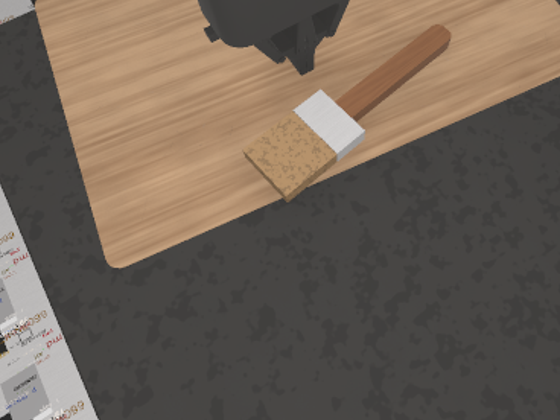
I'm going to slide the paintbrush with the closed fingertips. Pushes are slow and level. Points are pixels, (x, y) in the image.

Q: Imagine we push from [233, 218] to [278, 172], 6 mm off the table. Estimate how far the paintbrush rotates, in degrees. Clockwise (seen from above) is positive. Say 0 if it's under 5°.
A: 0
